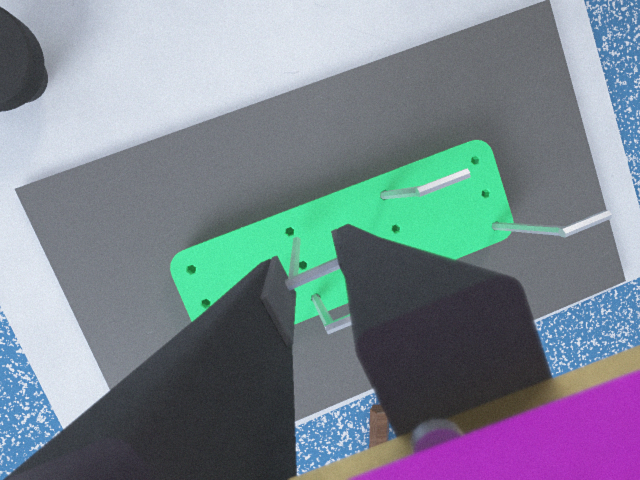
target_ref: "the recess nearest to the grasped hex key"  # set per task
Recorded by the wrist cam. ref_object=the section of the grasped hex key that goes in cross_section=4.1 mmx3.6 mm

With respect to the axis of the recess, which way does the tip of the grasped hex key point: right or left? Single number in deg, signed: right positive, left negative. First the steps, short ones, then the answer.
Tip at (296, 240)
50 mm back along its center line: (293, 277)
If it were straight, that would be at (306, 251)
The difference has a component of 13.0 px left
At about 2.77 px/mm, that's 13.0 / 2.77 = 4.7 mm
Its rear end leans asin(4.7 / 50) = 5° that way, so its tip points right
=> +5
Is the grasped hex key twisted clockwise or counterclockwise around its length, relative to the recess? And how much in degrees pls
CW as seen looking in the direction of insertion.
Can't tell exactly from this view: probably between 1° clockwise and 27° counterclockwise. I'd look again from closer, or from another side.
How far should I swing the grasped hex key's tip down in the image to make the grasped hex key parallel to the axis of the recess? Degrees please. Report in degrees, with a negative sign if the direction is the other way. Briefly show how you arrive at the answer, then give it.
Tip at (296, 240)
50 mm back along its center line: (293, 277)
If it were straight, that would be at (306, 251)
The difference has a component of 26.6 px down in the image
At about 2.75 px/mm, that's 26.6 / 2.75 = 9.7 mm
Its rear end leans asin(9.7 / 50) = 11° that way, so its tip points up in the image
=> +11
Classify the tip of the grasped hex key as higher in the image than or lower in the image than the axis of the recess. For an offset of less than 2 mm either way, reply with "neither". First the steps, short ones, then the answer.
Tip at (296, 240), recess at (290, 231)
Gap along the axis ≈ 6.9 mm
Pushed straight in, it lands at (295, 239)
Its miss has a component of 7.8 px down in the image
Scale that way ≈ 1.99 px/mm
Offset = 7.8 / 1.99 = 3.9 mm
=> Lower
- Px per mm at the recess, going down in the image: 2.0
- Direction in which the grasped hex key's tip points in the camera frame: [-0.02, -0.28, 0.96]
